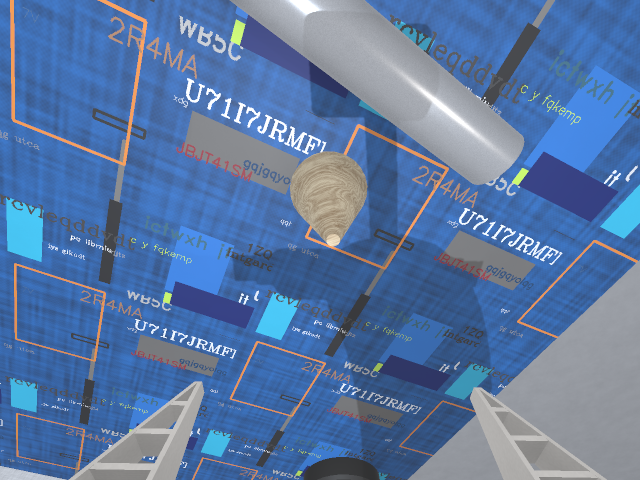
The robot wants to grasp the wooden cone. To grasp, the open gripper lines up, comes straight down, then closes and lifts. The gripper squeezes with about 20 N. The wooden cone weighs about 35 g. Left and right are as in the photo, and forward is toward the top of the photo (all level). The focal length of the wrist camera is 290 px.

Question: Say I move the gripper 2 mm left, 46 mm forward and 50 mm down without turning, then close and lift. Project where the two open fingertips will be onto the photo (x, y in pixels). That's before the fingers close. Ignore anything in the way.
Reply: (220, 226) and (440, 232)

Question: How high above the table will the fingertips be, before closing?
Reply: 63 mm

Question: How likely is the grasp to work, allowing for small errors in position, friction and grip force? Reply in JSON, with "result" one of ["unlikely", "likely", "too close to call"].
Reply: {"result": "likely"}

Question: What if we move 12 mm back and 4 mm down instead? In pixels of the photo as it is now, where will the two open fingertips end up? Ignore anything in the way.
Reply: (211, 398) and (461, 403)

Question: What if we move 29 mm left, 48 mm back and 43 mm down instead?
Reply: (194, 378) and (371, 381)

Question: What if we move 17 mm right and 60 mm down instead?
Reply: (271, 294) and (453, 298)

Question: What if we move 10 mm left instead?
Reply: (177, 387) and (446, 392)

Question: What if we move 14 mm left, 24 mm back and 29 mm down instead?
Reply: (204, 368) and (408, 373)

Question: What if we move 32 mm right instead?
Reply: (285, 387) and (553, 392)

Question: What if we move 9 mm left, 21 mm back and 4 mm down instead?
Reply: (193, 411) and (434, 416)

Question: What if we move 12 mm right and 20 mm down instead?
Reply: (247, 347) and (478, 352)
